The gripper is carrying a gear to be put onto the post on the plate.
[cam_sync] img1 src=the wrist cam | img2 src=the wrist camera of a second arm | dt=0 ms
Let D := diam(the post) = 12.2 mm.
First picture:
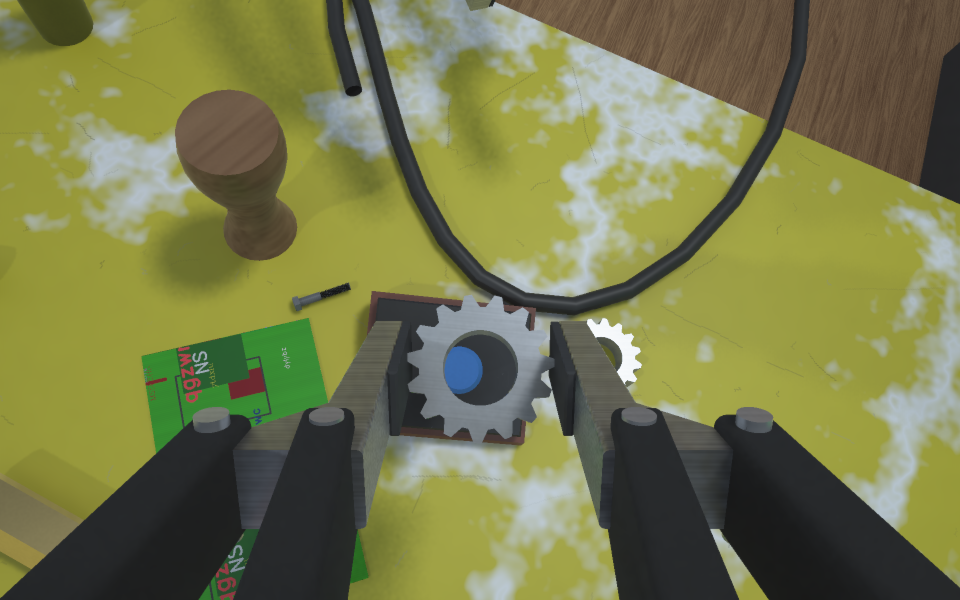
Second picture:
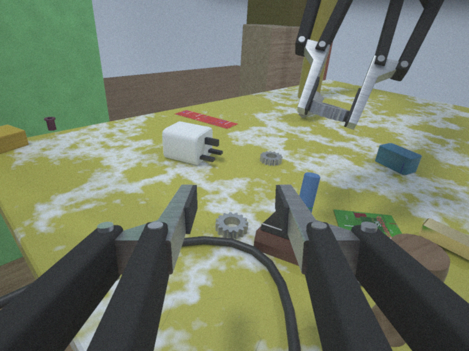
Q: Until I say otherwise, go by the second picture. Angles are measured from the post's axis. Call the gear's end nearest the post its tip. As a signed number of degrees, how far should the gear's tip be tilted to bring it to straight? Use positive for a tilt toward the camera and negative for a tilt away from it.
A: +5°
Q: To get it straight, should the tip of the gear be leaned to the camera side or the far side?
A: Lean it 5° to the camera side.
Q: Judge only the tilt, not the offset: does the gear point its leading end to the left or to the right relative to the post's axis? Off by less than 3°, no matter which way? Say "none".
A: left
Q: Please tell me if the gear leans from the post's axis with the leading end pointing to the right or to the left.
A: left
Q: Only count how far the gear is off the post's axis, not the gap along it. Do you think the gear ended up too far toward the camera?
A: Yes
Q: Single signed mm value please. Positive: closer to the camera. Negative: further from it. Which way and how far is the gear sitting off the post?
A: 0.7
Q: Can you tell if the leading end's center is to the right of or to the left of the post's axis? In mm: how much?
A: 0.0 mm
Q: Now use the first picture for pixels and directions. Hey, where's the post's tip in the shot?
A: [459, 370]
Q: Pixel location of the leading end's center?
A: [480, 370]
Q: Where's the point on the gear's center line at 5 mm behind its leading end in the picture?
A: [480, 368]
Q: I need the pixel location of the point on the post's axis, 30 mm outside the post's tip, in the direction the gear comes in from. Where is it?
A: [472, 372]
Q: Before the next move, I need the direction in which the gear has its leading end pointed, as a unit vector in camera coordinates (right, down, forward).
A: [0.00, 0.16, 0.99]
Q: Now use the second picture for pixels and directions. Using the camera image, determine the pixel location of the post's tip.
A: [312, 174]
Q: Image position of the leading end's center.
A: [326, 116]
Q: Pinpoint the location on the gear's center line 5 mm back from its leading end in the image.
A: [329, 109]
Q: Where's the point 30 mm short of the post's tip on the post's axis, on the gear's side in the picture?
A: [322, 134]
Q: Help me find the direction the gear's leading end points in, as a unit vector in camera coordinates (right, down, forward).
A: [-0.25, 0.90, 0.35]
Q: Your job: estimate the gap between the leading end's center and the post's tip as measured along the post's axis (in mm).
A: 43.6
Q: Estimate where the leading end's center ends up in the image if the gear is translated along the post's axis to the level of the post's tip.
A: [312, 174]
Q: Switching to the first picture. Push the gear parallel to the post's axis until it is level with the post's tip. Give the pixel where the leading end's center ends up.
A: [459, 367]
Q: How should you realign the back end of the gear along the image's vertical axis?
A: Tilt it down
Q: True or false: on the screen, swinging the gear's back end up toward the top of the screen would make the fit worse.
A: True
